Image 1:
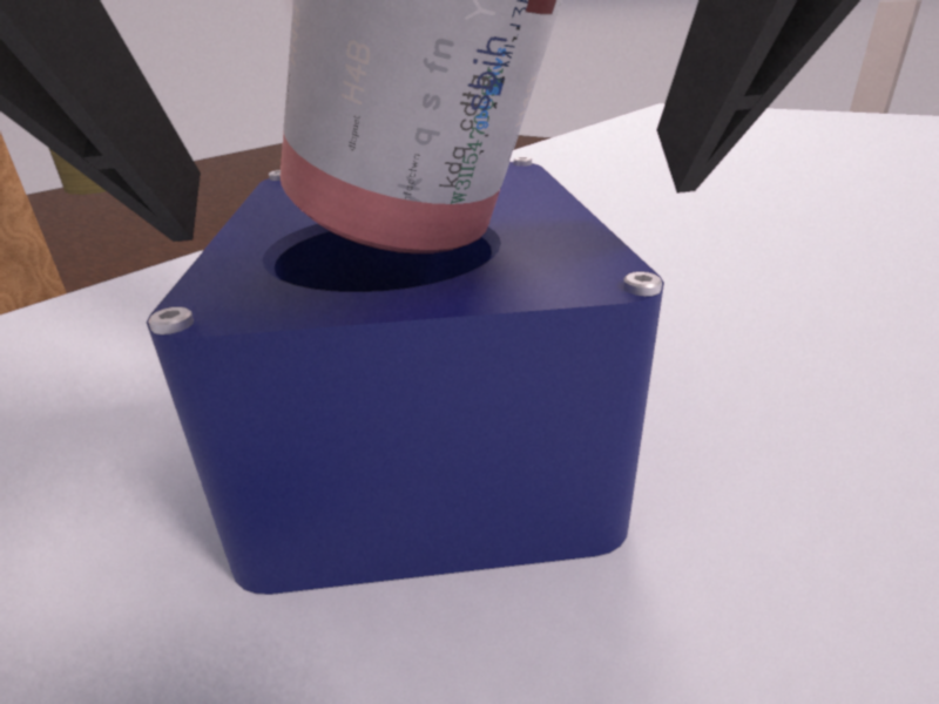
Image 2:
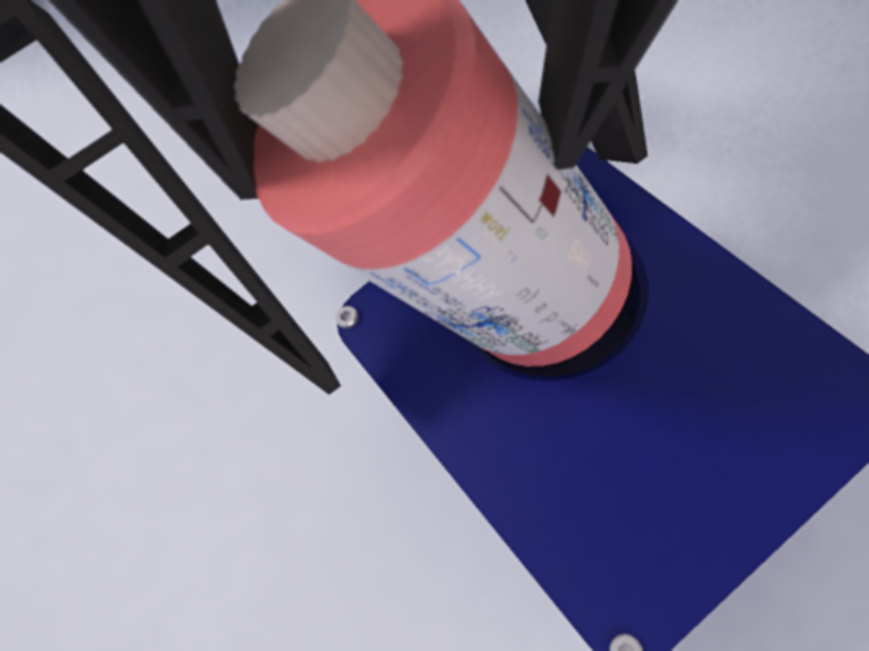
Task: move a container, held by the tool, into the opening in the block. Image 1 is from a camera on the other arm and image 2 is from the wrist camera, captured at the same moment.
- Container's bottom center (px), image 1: (387, 201)
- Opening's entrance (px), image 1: (383, 244)
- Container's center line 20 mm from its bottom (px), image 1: (406, 109)
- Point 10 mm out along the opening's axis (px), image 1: (379, 200)
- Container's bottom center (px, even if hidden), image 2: (545, 283)
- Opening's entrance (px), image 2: (547, 289)
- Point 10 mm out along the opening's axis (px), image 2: (544, 272)
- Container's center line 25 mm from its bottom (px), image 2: (500, 242)
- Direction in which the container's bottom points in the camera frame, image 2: [0.54, 0.31, 0.78]
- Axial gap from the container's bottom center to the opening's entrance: 9 mm
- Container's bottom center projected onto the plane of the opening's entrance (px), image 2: (548, 298)
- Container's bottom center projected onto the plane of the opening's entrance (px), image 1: (391, 241)

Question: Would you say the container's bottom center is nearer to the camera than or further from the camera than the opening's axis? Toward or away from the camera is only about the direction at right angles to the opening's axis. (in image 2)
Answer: Nearer

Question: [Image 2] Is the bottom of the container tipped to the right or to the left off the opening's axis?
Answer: Right

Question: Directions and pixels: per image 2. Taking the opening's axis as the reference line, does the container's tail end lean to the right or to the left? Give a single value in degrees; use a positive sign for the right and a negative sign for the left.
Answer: -20

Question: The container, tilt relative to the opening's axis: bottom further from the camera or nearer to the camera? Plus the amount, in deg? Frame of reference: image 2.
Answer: 0°

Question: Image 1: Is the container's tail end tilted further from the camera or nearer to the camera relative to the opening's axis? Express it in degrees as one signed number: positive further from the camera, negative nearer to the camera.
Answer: -12
